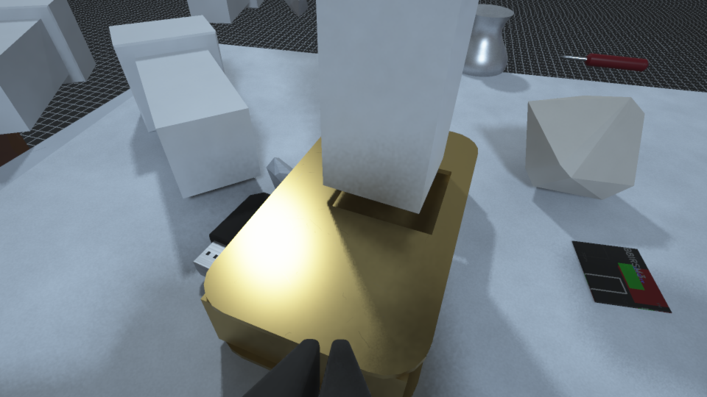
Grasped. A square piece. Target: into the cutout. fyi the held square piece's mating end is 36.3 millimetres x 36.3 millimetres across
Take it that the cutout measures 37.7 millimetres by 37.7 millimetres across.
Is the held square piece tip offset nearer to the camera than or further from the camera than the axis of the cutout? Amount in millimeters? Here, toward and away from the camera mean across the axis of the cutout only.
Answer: 3.7 mm further

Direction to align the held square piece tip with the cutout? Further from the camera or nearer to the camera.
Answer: nearer

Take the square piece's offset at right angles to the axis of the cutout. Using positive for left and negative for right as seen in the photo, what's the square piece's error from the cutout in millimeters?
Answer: +3.9 mm

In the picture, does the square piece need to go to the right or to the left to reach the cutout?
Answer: It needs to go to the right.

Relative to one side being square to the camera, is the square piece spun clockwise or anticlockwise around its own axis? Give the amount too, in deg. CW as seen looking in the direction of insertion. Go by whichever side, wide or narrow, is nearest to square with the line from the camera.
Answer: 16 degrees clockwise

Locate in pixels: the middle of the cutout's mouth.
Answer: (394, 187)

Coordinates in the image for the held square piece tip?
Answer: (386, 170)

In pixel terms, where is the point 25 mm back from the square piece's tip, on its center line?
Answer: (392, 112)

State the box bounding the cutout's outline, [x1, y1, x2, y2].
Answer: [330, 150, 451, 235]

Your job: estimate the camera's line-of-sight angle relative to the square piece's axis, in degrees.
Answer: 53

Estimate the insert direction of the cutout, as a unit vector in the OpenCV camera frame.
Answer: [-0.02, 0.74, 0.67]

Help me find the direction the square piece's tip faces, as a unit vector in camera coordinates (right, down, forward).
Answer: [-0.03, 0.75, 0.66]

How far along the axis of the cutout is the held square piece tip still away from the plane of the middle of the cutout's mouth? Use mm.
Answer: 4.7 mm

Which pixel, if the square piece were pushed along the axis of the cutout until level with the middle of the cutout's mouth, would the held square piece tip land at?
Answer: (385, 180)

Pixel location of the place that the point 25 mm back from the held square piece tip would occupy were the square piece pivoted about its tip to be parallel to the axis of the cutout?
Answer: (392, 113)

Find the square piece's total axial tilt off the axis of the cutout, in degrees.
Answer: 1

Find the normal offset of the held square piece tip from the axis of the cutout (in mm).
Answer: 5.4
